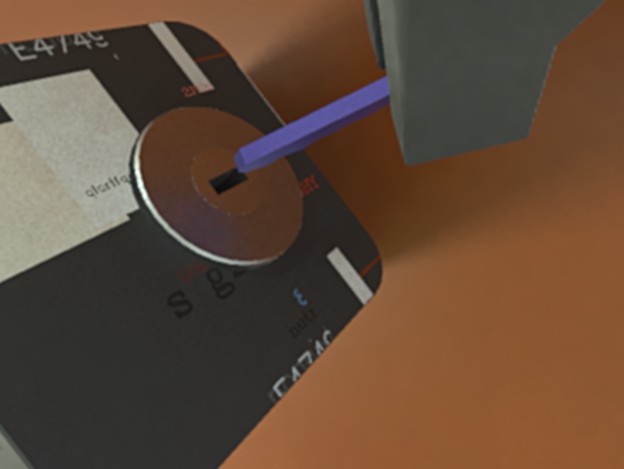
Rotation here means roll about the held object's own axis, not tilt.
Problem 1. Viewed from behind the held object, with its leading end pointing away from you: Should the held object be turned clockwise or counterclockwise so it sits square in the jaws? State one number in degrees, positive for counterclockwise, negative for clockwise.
-24
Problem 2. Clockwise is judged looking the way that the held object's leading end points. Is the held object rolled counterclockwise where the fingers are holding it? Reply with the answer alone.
yes
